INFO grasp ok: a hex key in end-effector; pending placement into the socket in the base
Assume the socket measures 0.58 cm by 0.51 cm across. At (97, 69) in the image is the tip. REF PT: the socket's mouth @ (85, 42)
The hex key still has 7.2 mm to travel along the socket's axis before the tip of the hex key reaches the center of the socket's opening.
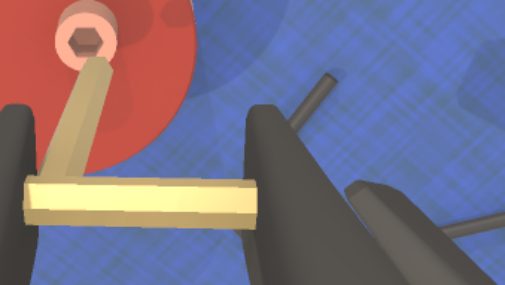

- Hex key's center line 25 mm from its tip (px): (82, 112)
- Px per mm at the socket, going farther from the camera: 5.9
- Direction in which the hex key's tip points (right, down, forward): [0.06, -0.28, 0.96]
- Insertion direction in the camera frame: [0.02, -0.41, 0.91]
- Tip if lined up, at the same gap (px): (83, 58)
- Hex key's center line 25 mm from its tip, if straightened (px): (90, 136)
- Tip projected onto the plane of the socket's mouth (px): (98, 54)
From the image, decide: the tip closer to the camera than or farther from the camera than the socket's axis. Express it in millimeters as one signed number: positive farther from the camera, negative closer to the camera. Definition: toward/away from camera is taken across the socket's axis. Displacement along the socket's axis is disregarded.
1.6
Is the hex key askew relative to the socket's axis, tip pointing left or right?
Right
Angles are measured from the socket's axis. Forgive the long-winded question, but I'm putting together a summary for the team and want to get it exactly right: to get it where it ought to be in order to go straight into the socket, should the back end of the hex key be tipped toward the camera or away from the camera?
Away
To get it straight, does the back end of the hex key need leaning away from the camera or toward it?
Away from the camera
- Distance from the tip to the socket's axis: 2.8 mm
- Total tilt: 8°
